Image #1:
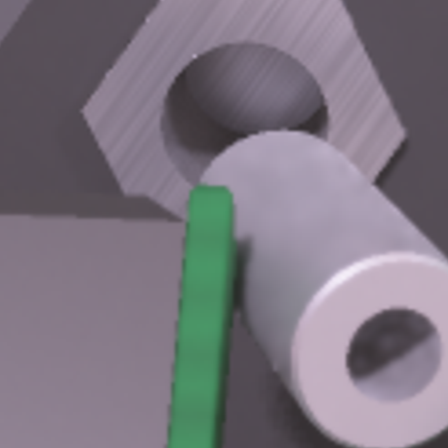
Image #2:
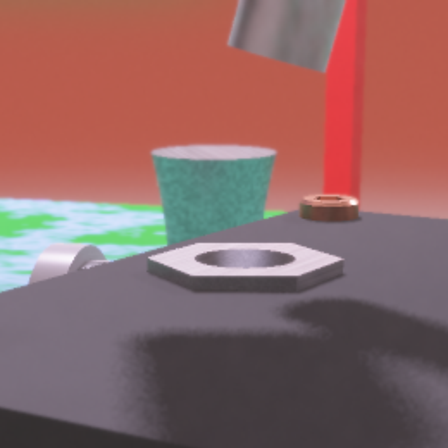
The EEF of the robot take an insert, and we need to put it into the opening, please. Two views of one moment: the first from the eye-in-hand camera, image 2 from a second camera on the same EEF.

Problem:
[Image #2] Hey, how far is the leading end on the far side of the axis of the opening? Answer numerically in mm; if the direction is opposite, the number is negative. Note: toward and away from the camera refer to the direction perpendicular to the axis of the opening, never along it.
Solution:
-0.4
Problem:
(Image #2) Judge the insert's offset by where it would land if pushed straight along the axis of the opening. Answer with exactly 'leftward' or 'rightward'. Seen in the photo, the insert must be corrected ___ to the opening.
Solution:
leftward
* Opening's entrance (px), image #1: (245, 123)
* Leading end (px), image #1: (277, 216)
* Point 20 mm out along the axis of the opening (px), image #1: (222, 216)
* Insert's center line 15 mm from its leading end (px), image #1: (351, 303)
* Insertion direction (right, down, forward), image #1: [-0.13, -0.16, 0.98]
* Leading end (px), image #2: (276, 58)
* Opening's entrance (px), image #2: (245, 258)
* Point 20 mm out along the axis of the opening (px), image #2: (246, 30)
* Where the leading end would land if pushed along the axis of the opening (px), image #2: (273, 259)
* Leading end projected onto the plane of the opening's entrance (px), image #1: (291, 133)
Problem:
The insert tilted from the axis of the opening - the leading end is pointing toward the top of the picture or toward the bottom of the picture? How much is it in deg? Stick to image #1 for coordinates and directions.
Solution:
1° up
